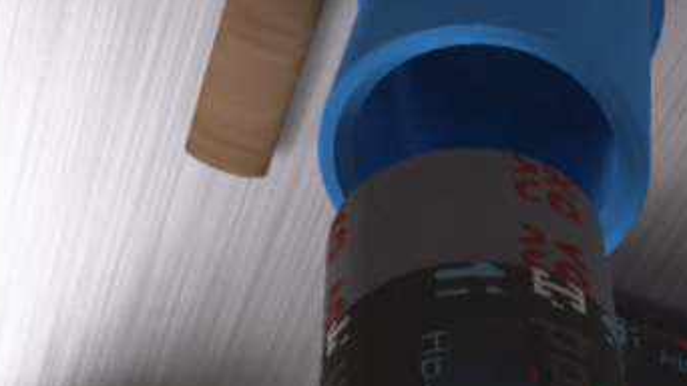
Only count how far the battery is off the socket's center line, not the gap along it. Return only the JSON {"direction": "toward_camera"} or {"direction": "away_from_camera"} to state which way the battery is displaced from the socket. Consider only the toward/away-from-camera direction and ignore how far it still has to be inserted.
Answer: {"direction": "away_from_camera"}

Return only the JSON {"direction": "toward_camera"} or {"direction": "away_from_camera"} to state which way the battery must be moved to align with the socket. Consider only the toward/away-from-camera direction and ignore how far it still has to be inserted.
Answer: {"direction": "toward_camera"}

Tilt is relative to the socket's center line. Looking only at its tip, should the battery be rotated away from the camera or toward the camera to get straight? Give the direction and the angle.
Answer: Away from the camera, 5°

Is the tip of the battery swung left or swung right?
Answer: It's swung left.
